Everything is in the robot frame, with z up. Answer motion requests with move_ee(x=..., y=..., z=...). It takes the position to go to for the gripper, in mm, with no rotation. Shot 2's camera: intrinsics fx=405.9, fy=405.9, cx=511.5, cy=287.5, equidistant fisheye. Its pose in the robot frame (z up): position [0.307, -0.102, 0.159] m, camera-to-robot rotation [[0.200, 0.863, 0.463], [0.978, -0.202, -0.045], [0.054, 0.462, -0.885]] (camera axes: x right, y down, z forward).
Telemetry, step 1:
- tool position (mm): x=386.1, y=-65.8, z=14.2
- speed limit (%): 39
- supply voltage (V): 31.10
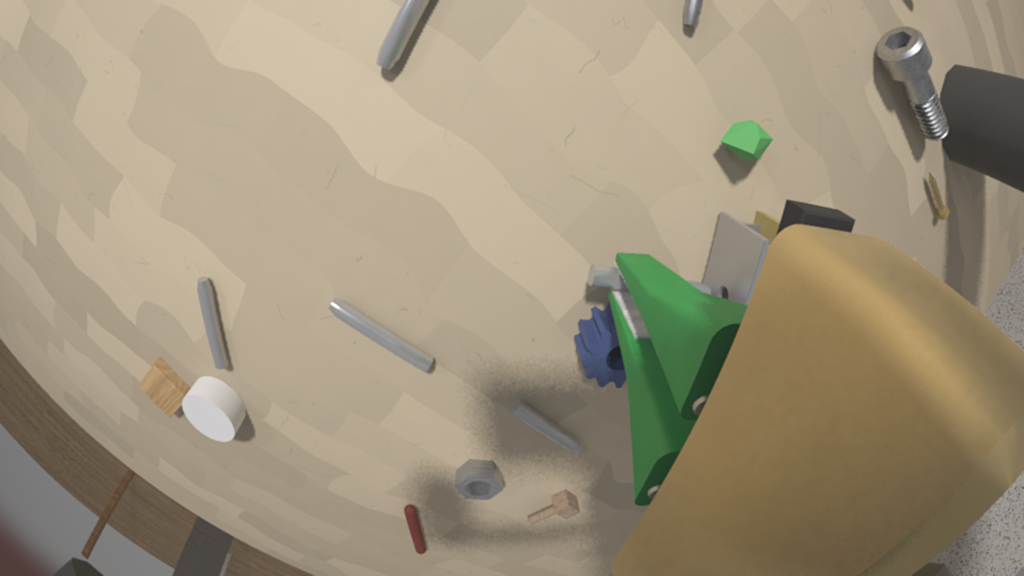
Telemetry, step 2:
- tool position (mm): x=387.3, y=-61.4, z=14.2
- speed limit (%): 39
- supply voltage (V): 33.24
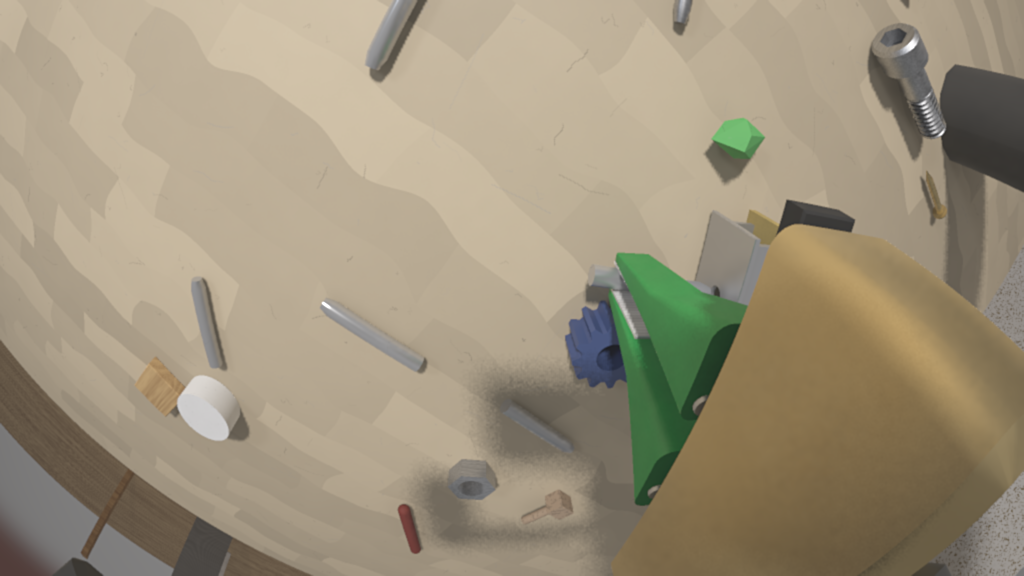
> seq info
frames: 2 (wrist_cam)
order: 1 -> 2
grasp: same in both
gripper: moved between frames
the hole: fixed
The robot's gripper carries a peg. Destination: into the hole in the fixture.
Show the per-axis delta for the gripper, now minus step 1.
x=1.2, y=4.4, z=0.0
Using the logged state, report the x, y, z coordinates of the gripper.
x=387.3, y=-61.4, z=14.2
